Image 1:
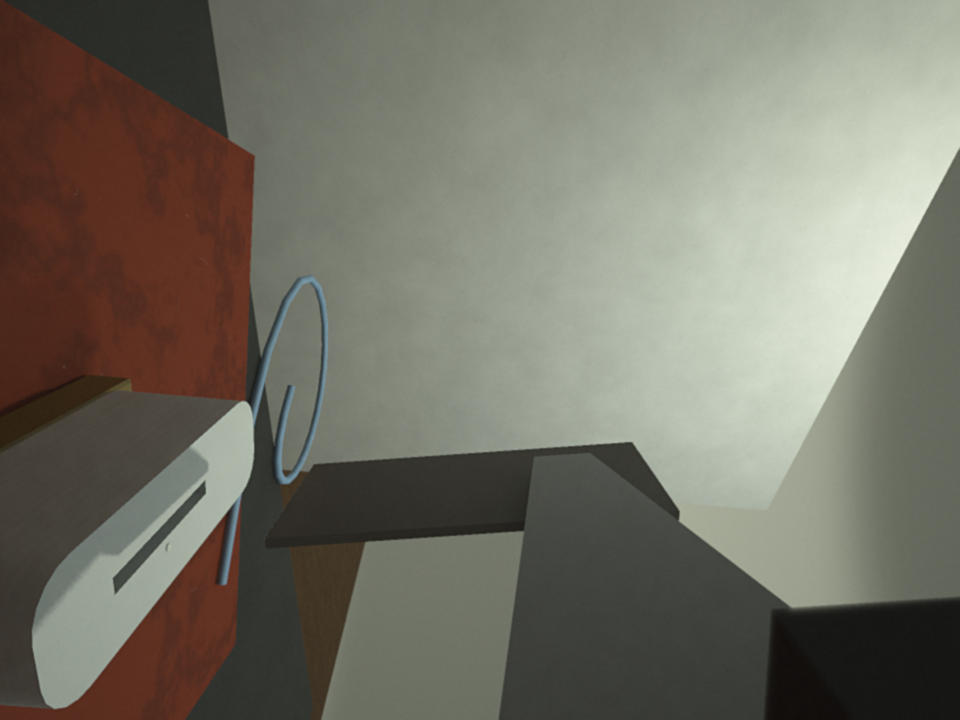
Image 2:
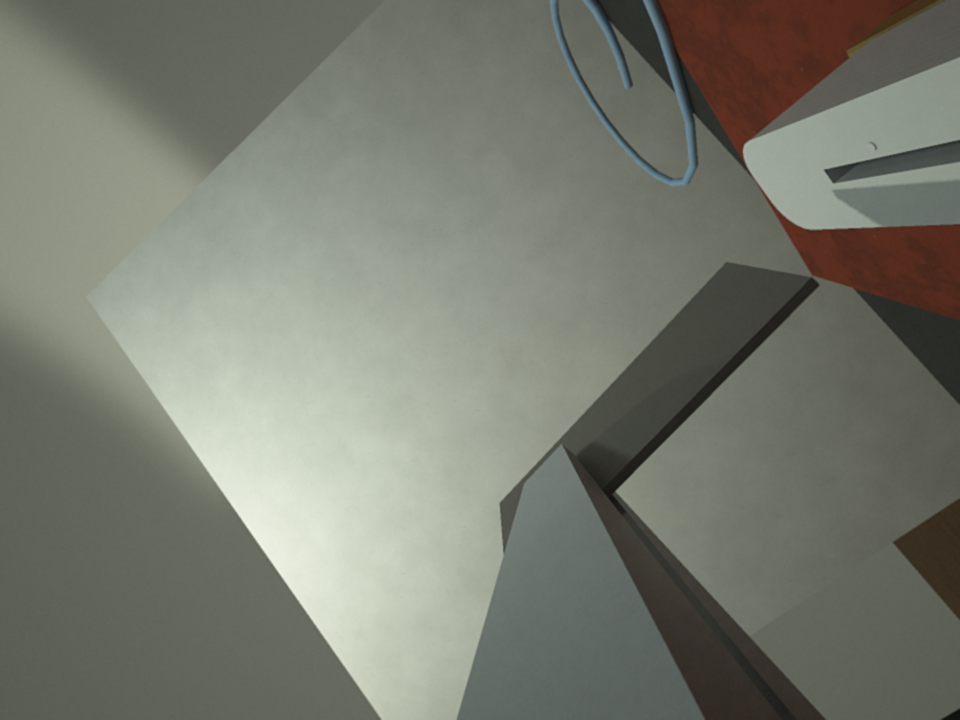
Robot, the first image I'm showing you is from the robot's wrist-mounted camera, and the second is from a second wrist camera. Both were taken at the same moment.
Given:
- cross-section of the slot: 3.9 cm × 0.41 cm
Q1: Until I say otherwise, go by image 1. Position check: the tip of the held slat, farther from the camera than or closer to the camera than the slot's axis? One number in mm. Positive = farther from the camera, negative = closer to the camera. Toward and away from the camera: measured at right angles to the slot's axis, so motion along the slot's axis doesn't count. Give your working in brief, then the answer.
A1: Image 1: tip at (292, 500), slot at (166, 529)
Image 2: tip at (766, 271), slot at (885, 165)
Let g be the gap along the axis, d the offset away from image 1's camera, and s the offset downward in image 1
s ≈ -9.0 mm
In image 1 it looks 25.9 mm out along the axis: 0.9 g + 0.43 d + 0.01 s = 25.9
In image 2 it looks 2.3 mm across the axis (down is positive): -0.8 d - 0.6 s = 2.3
Solving: g = 27.0 mm, d = 3.9 mm
Final answer: 3.9
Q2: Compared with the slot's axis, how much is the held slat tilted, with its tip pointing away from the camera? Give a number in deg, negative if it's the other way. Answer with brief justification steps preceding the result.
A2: If it were straight, the held slat would be seen about 74° from end-on
It's seen about 70° from end-on
Its back end leans 74 - 70 = 4° closer to the camera, so its tip points farther from the camera
Final answer: 4
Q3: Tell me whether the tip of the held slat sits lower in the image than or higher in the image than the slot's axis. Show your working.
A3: Tip at (292, 500), slot at (166, 529)
Gap along the axis ≈ 27.1 mm
Pushed straight in, it lands at (182, 491)
Its miss has a component of 39.3 px up in the image
Scale that way ≈ 4.39 px/mm
Offset = 39.3 / 4.39 = 9.0 mm
Final answer: Higher
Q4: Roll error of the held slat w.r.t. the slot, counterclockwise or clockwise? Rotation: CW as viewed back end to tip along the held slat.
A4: Clockwise
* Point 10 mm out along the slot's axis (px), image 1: (208, 533)
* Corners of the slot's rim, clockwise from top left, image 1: (205, 479), (206, 493), (114, 595), (112, 578)
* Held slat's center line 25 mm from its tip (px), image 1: (392, 494)
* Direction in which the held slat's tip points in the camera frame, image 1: [-1.00, 0.07, 0.01]
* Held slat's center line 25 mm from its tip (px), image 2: (686, 354)
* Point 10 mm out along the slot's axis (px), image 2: (842, 199)
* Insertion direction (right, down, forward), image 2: [0.76, -0.63, -0.16]
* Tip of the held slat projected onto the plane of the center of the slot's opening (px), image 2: (872, 189)
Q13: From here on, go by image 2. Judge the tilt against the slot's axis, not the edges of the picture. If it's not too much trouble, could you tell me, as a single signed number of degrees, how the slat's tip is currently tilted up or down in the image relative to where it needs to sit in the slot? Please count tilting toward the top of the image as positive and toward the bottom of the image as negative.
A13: +9°
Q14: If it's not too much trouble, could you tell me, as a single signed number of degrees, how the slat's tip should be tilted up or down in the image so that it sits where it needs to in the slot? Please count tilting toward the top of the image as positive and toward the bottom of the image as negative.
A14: -9°
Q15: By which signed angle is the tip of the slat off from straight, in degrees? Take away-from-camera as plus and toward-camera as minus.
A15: -4°
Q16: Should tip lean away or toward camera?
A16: away
